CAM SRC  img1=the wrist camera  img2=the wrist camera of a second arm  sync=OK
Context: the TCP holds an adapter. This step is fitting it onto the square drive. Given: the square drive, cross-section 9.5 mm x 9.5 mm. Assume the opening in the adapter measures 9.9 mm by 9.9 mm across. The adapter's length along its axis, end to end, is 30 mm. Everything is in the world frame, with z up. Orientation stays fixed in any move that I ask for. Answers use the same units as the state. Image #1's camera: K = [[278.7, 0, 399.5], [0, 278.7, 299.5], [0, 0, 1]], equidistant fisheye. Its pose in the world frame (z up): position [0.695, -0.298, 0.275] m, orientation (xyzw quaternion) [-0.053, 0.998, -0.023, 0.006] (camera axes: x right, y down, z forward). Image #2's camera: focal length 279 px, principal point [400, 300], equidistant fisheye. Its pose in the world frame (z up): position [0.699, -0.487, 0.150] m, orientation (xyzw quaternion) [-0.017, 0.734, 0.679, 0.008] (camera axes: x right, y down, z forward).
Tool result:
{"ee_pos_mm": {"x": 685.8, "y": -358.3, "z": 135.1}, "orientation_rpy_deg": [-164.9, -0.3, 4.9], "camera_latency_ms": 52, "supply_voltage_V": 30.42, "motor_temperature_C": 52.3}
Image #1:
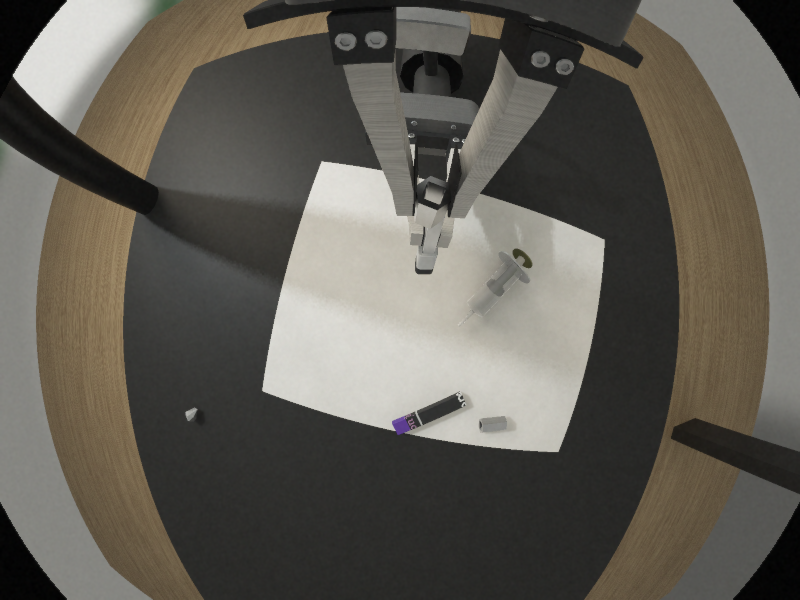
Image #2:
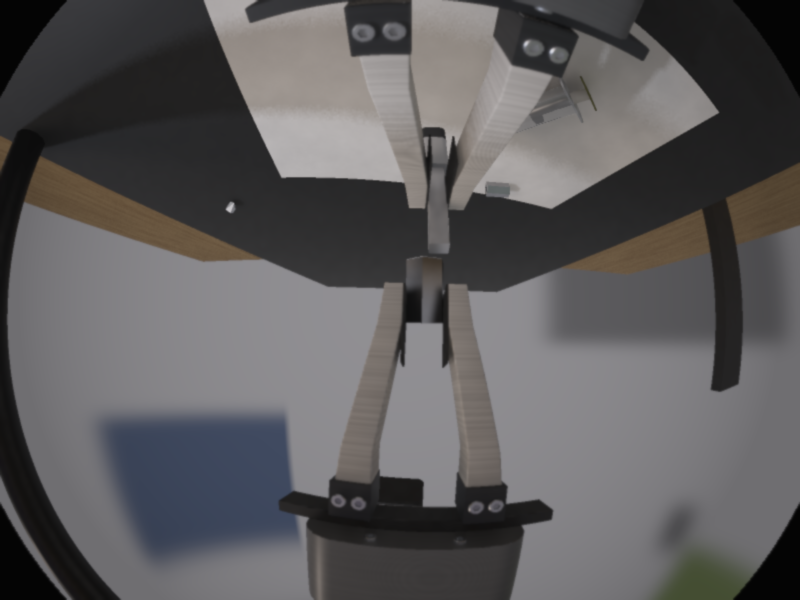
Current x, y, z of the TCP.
{"x": 685.8, "y": -358.3, "z": 135.1}
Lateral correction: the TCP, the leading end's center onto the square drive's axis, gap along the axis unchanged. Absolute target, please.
{"x": 680.0, "y": -363.9, "z": 133.7}
